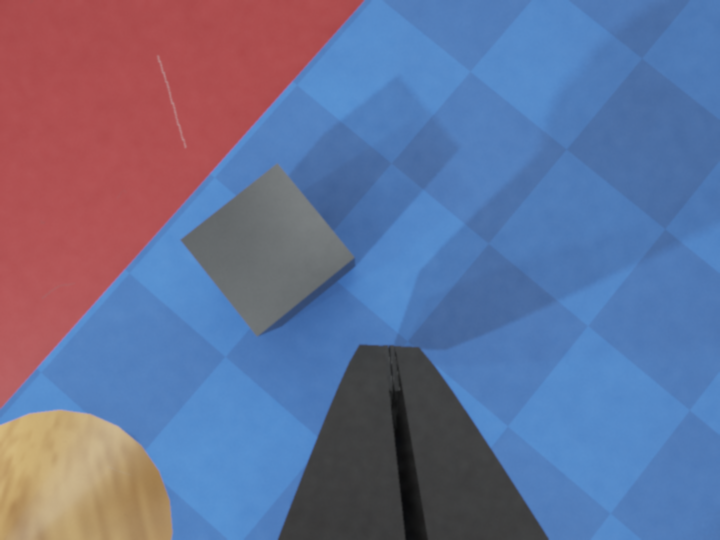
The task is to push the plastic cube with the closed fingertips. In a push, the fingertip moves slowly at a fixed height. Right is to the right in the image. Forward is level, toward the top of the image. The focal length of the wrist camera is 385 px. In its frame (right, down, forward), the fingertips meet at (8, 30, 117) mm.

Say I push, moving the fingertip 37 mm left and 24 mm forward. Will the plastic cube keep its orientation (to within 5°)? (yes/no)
no
